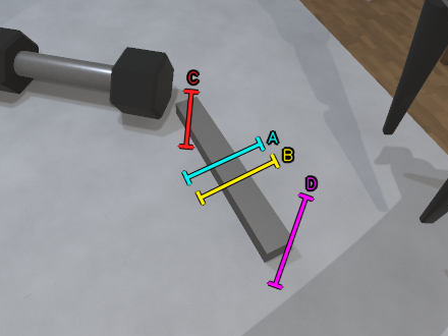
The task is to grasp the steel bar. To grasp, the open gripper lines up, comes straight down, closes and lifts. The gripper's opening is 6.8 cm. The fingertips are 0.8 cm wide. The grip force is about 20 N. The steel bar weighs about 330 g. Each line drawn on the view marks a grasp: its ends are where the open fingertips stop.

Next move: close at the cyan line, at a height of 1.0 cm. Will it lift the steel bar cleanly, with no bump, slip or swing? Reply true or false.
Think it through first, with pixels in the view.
Open fingertips: (186, 177) and (260, 143)
Way in: clear.
The fingers overlap it by 0.3 cm from their tips.
Width at the pads: 2.0 cm
Once gripped, the pads press on it head-on.
Weight: about 330 g
Center of mass: (225, 166), 0.2 cm horizontally from the middle of where it's gripped
The pads can hold that.
Answer: true
